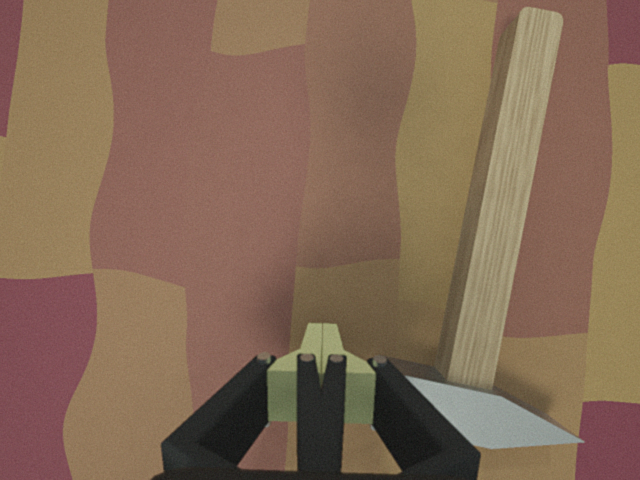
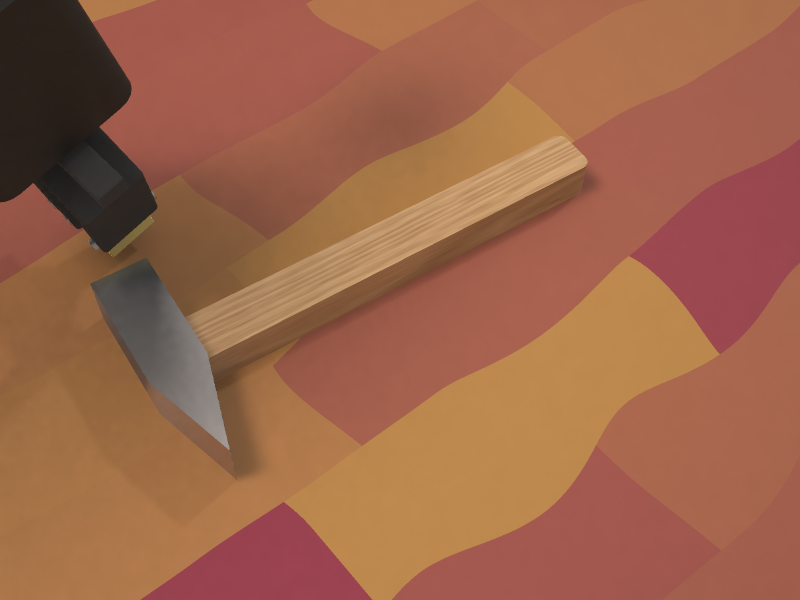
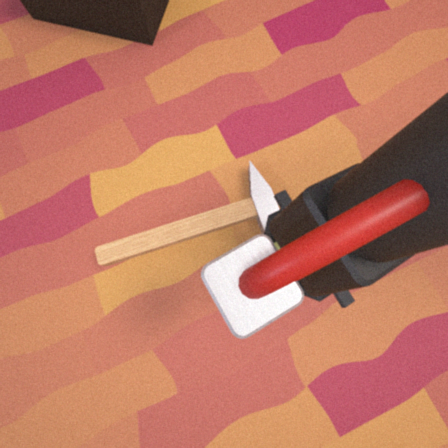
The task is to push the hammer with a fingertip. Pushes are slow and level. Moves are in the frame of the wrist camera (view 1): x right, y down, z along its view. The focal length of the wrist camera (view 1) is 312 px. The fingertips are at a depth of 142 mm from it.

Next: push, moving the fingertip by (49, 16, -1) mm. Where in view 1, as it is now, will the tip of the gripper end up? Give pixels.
(431, 380)

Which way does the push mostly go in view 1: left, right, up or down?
right

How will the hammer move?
It slides, and turns counterclockwise by about 20° (seen from above).

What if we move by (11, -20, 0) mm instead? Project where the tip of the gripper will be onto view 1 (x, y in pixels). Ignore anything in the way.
(347, 299)

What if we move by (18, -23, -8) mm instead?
(363, 297)
